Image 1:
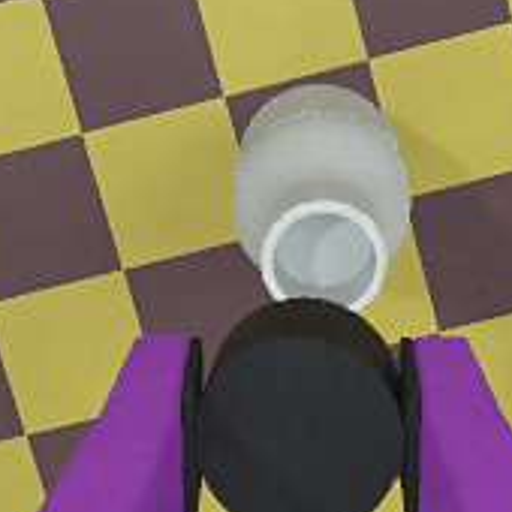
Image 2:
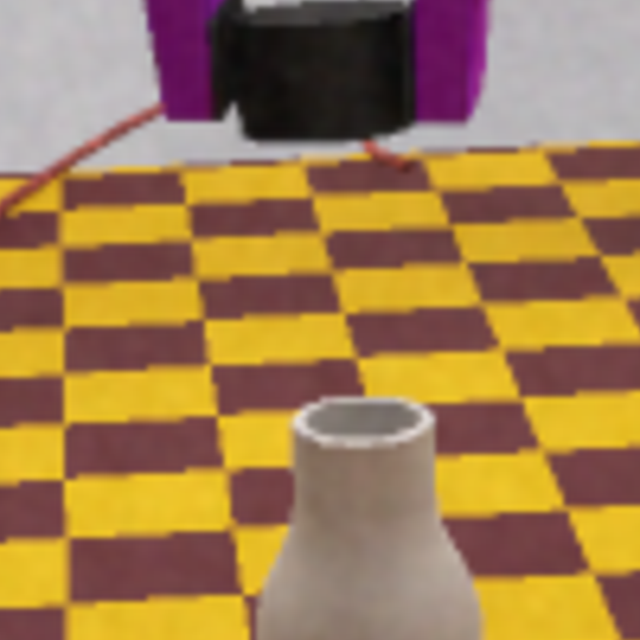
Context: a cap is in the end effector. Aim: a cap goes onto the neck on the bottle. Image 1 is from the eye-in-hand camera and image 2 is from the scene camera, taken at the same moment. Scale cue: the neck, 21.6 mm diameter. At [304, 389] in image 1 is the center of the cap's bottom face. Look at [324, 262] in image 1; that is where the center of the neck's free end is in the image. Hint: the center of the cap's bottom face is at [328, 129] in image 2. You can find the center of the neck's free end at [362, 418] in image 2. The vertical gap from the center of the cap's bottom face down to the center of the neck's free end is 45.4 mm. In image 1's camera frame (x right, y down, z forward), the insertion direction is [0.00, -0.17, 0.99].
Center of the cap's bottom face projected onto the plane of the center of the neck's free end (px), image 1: [304, 273]
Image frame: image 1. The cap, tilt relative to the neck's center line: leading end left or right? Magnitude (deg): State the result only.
3° right
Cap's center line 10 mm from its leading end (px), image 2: [323, 61]
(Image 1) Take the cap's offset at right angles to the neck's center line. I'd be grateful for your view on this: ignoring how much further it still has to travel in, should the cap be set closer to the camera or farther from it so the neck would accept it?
closer
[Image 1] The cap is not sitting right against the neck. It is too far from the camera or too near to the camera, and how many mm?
Too far from the camera, by 1.9 mm.
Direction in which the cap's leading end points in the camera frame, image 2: [0.07, 0.97, 0.22]
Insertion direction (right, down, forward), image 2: [0.04, 0.95, 0.31]
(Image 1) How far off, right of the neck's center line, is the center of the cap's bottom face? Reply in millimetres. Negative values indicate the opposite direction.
-3.4
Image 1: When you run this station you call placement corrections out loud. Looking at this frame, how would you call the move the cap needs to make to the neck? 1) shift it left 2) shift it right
2
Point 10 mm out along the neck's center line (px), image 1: [325, 283]
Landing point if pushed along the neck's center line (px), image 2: [338, 422]
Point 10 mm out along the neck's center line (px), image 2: [360, 355]
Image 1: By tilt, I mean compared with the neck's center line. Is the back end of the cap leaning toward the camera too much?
Yes
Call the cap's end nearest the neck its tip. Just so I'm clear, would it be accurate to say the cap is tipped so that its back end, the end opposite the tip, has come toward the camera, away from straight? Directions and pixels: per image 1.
Yes
